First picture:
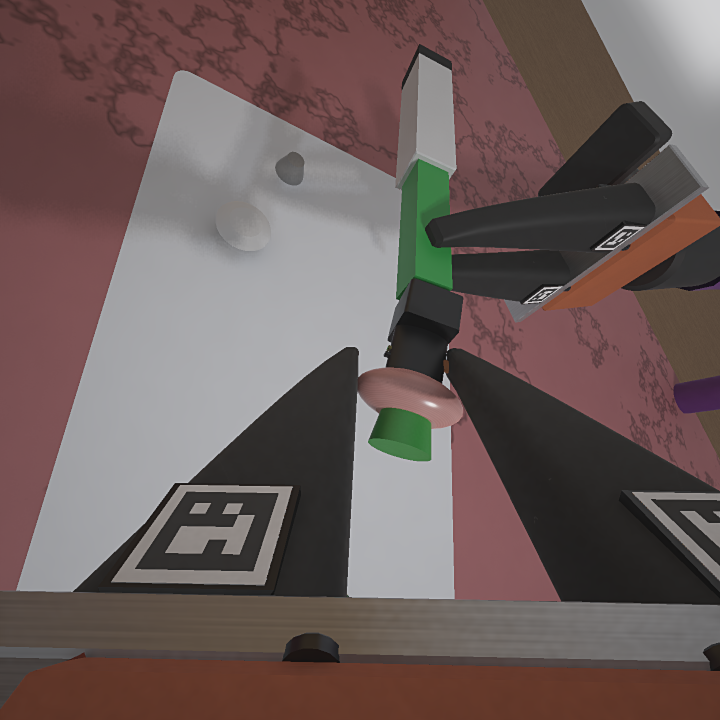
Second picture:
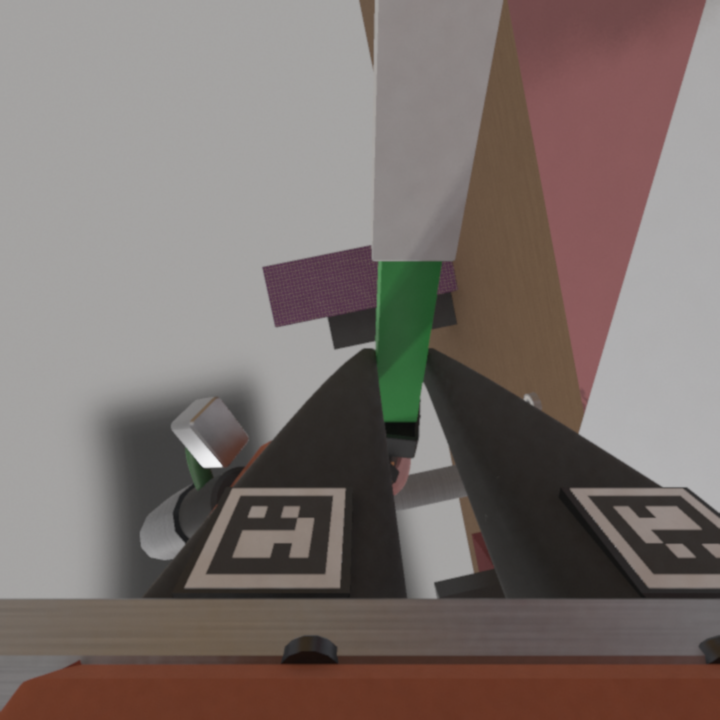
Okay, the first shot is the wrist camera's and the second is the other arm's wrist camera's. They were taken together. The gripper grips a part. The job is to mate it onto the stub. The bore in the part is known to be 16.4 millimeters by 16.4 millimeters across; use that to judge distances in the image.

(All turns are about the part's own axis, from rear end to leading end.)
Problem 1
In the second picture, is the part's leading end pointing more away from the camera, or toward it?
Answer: Toward
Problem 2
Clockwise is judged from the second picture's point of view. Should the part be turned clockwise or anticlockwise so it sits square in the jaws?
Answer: Clockwise
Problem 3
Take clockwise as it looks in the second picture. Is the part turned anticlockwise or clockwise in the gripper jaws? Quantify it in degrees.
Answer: Anticlockwise, 15°
